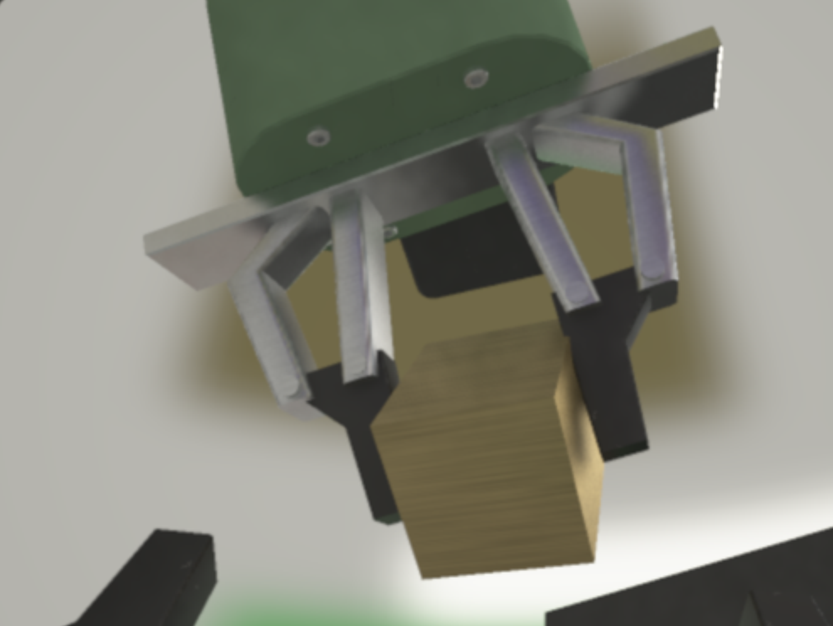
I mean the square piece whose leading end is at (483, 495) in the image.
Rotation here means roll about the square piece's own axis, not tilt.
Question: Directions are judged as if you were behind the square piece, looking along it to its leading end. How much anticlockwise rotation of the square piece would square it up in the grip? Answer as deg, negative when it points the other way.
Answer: -5
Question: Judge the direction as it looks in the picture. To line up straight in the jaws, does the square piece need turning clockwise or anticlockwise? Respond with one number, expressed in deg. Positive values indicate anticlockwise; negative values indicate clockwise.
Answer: +5
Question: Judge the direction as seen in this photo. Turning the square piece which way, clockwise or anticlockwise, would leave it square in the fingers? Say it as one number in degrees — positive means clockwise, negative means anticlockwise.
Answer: -5
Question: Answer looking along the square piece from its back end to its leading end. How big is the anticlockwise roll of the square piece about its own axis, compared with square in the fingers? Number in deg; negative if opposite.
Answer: +5
